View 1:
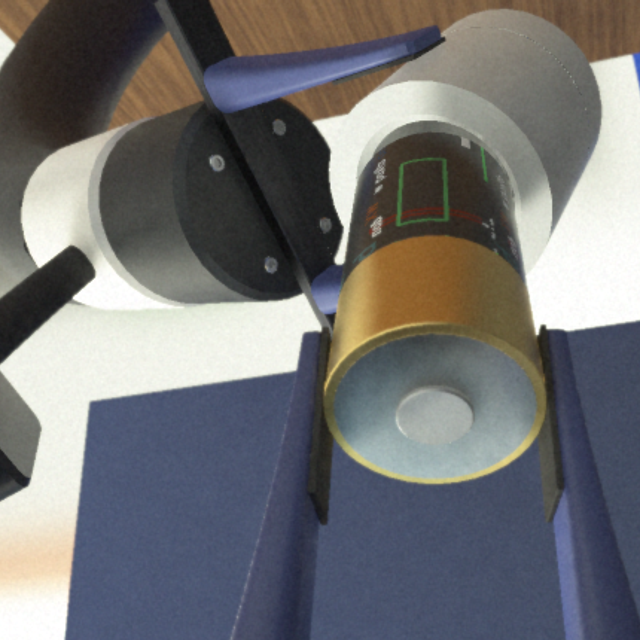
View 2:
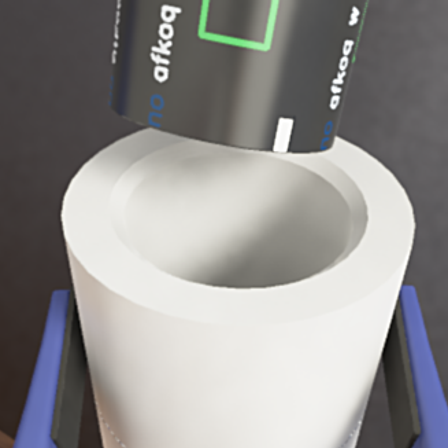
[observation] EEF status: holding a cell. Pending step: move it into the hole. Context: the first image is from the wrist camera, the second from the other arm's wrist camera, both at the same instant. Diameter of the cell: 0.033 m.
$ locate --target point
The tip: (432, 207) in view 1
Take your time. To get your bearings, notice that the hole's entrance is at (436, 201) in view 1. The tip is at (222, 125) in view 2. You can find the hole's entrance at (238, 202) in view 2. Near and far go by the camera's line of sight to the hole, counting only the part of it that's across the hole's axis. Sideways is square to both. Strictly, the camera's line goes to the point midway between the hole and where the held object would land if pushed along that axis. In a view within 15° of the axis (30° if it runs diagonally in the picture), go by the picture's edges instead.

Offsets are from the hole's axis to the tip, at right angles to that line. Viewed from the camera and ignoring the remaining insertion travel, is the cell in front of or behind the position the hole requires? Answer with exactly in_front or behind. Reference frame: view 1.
in_front
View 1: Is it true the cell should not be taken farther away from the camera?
No
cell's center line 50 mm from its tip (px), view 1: (434, 363)
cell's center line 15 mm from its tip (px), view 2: (240, 12)
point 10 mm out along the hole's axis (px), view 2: (241, 143)
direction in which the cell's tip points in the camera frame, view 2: [-0.17, 0.88, 0.45]
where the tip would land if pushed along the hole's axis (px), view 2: (220, 184)
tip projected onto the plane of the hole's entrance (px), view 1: (449, 186)
